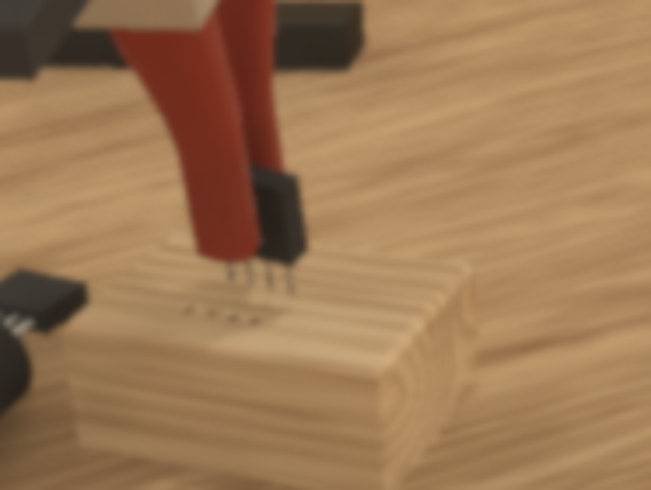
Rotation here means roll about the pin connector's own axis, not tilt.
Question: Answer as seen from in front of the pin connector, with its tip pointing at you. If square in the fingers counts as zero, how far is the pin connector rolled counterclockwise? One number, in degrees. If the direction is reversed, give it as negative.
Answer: 15
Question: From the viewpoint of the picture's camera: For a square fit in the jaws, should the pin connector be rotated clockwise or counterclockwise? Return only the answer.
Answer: Counterclockwise
